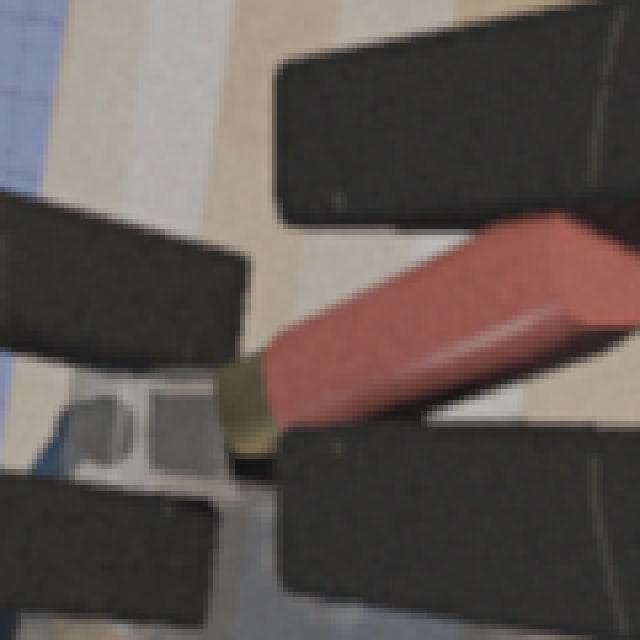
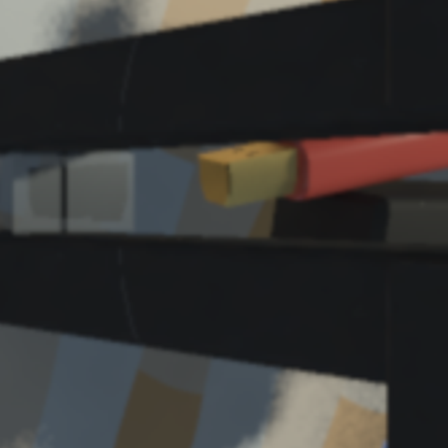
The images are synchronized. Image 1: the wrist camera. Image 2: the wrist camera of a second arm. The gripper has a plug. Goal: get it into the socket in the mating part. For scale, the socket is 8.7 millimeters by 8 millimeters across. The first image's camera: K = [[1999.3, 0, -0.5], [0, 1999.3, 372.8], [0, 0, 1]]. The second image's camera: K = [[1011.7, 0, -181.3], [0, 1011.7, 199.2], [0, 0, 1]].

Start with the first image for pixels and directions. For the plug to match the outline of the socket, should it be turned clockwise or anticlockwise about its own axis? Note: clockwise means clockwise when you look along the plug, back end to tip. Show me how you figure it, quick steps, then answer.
Across its tip, its midline runs from (250,371) to (261,452)
Matched to the socket, that would run from (256,371) to (255,452)
So it's rolled about 9° anticlockwise
Answer: Clockwise
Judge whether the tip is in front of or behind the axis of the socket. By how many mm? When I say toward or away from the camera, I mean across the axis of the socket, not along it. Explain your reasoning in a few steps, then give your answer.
The first image: tip at (255,411), socket at (258,440)
The second image: tip at (213,181), socket at (106,192)
Let g be the gap along the axis, d the offset away from the first image's camera, and s the offset downward in the first image
s ≈ -2.6 mm
In the first image it looks -0.4 mm out along the axis: 0.66 g + 0.75 d + 0.01 s = -0.4
In the second image it looks 16.1 mm out along the axis: 0.75 g - 0.66 d - 0.06 s = 16.1
Solving: g = 11.7 mm, d = -10.8 mm
Answer: 10.8 mm in front
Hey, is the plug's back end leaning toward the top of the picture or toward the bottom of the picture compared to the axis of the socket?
Up
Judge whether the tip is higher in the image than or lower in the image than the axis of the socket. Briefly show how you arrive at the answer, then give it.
Tip at (255,411), socket at (258,440)
Gap along the axis ≈ 11.8 mm
Pushed straight in, it lands at (171,407)
Its miss has a component of 28.1 px toward the top of the picture
Scale that way ≈ 10.59 px/mm
Offset = 28.1 / 10.59 = 2.7 mm
Answer: Higher
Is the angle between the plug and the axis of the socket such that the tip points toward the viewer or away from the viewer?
Away
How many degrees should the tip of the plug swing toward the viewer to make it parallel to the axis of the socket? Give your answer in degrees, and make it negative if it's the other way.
14
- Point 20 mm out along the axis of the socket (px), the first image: (409,450)
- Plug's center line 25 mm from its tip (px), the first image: (407,349)
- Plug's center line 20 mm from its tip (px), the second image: (326,158)
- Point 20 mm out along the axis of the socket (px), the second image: (198,192)
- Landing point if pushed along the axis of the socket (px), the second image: (156,181)
